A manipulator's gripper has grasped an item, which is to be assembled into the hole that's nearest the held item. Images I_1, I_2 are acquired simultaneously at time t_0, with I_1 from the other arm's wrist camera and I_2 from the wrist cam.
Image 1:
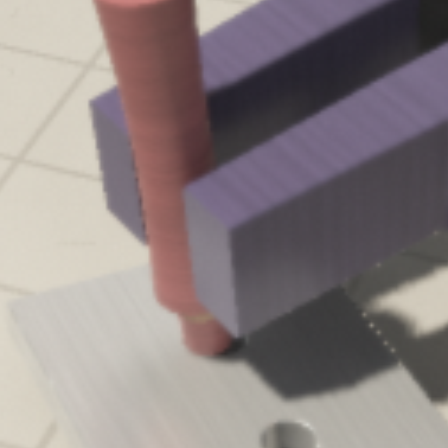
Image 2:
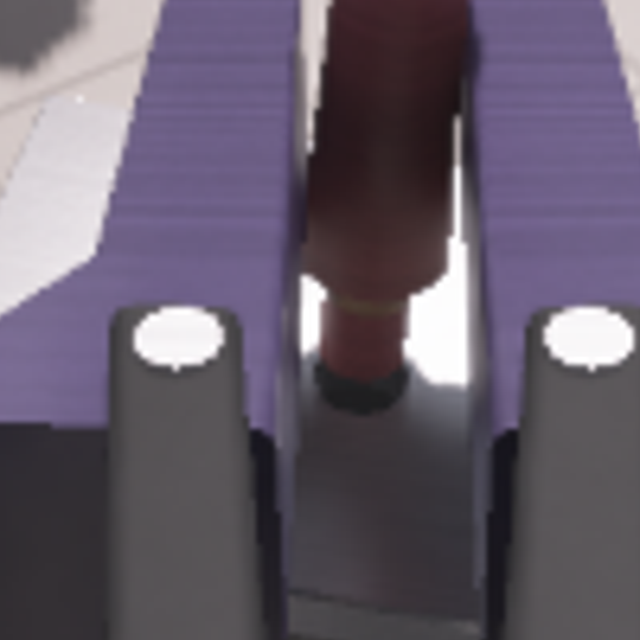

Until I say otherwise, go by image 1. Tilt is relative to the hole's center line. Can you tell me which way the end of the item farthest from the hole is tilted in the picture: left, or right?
Left

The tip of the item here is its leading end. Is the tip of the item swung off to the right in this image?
Yes.

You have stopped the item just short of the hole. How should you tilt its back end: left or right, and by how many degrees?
Right, 9°

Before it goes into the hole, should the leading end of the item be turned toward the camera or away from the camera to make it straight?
toward

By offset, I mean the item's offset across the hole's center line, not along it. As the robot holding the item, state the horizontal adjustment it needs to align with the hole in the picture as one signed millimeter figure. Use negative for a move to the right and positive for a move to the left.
-1.5 mm

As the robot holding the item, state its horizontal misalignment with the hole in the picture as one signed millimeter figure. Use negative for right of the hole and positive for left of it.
+1.5 mm

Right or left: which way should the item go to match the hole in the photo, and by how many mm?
Right, 1.5 mm

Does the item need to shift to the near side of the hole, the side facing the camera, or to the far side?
far

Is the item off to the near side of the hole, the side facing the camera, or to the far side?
near
